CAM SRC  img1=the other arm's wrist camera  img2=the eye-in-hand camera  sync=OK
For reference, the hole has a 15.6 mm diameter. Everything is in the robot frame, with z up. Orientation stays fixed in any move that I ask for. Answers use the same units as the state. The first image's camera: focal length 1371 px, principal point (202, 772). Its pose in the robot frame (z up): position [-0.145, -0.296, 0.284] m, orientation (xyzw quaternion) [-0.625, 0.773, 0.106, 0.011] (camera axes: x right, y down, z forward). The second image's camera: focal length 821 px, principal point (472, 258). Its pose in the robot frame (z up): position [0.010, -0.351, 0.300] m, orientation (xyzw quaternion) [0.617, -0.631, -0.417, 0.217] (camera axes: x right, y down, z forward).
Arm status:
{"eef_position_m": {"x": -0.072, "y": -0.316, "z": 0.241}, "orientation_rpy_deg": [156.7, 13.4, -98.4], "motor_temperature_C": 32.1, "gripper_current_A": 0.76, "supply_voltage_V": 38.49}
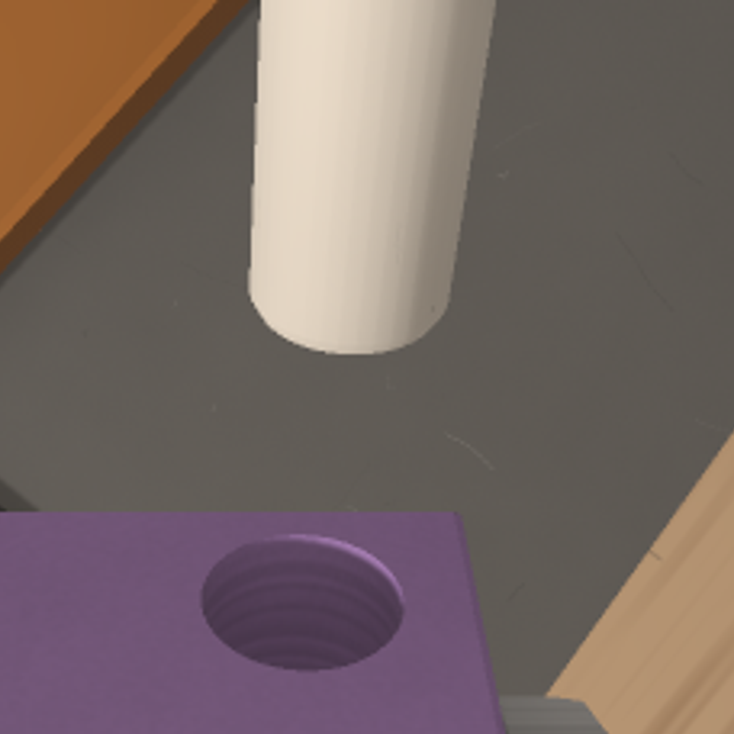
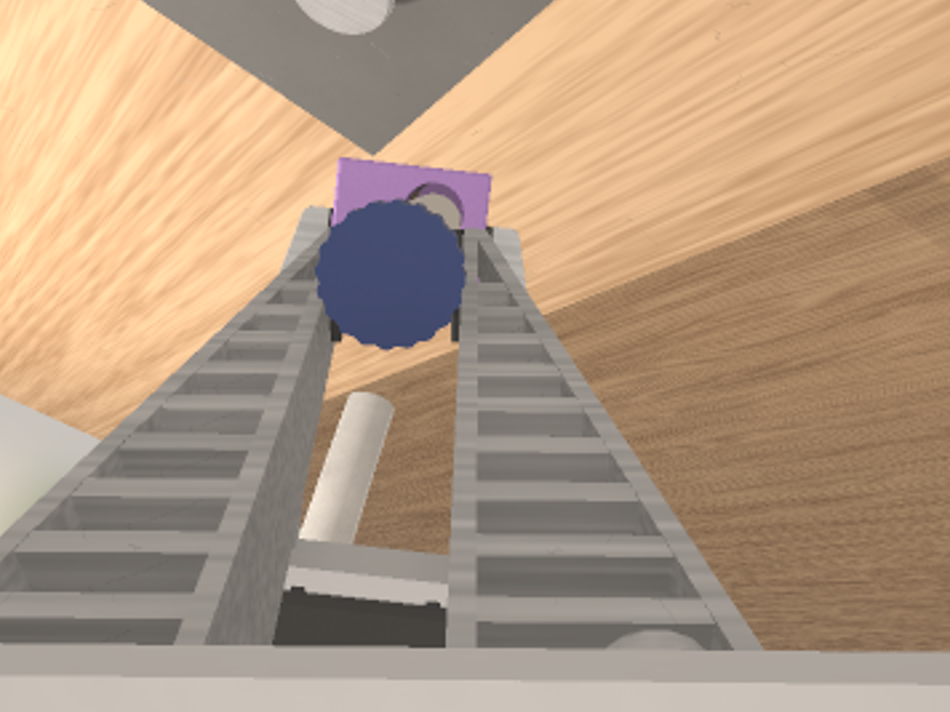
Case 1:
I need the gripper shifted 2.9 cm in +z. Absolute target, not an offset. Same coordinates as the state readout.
{"x": -0.072, "y": -0.316, "z": 0.270}

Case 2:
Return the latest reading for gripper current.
0.76 A
